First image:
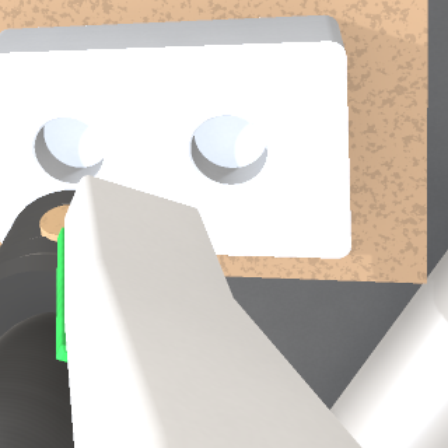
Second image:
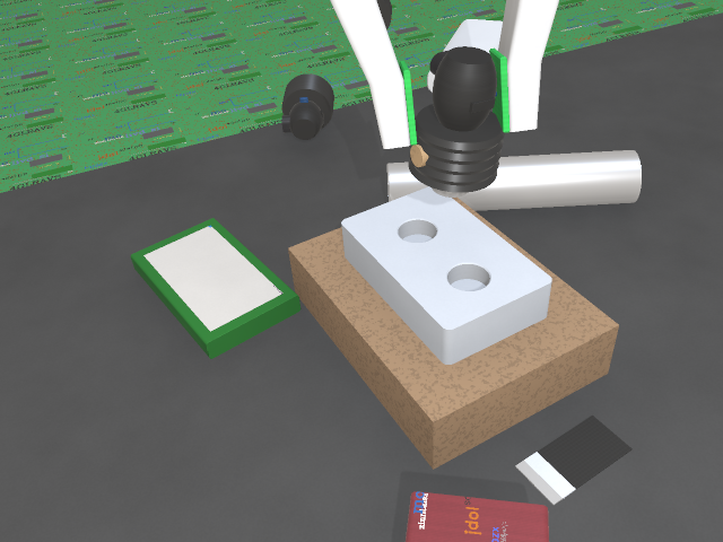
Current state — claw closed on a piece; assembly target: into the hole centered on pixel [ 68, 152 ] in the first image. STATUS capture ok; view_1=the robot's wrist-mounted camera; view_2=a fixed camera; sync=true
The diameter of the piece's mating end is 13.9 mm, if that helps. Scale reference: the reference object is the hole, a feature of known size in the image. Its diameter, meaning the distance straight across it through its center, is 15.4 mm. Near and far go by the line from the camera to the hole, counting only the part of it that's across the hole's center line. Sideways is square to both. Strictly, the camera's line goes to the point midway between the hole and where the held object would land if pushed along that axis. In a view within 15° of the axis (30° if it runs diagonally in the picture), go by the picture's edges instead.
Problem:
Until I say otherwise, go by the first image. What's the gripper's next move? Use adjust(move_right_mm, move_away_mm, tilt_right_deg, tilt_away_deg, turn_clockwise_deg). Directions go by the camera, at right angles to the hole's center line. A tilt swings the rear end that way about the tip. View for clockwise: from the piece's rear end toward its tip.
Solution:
adjust(-13.2, 5.7, 0, -6, 0)
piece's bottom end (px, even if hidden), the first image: [105, 237]
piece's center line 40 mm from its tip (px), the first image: [29, 435]
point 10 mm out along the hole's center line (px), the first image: [56, 174]
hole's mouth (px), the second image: [468, 276]
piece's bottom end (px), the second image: [449, 186]
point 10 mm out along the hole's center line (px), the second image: [469, 255]
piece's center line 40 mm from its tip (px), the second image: [465, 80]
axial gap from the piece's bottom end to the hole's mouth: 30.5 mm
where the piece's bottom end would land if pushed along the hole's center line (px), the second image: [448, 254]
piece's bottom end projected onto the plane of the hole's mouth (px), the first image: [134, 157]

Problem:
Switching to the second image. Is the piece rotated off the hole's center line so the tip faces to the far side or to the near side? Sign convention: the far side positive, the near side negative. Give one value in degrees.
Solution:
-0.8

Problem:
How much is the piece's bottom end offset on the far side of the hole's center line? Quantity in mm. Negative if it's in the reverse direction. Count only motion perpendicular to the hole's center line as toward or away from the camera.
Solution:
12.2

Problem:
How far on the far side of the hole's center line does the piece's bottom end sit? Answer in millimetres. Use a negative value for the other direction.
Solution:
12.2
